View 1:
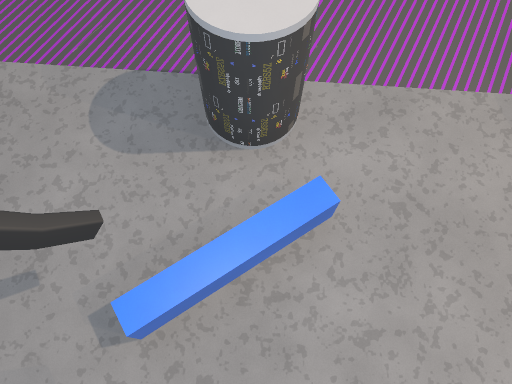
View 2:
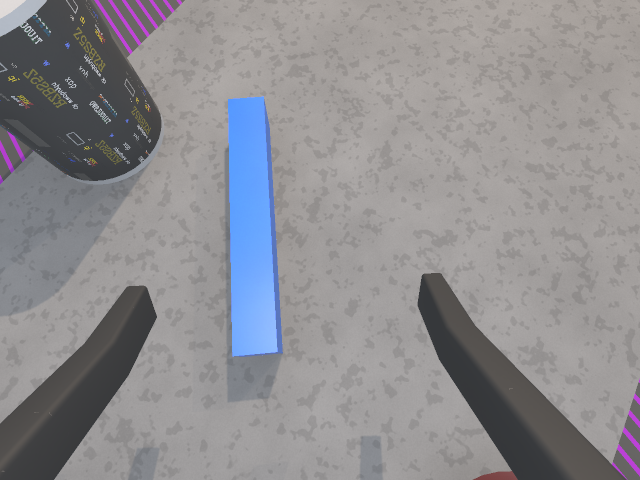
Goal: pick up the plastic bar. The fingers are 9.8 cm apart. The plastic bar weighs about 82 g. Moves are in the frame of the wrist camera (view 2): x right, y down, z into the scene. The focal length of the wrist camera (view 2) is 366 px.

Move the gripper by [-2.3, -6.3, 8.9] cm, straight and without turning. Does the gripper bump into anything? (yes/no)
no

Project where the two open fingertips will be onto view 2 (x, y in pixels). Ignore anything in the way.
[181, 173] and [343, 167]
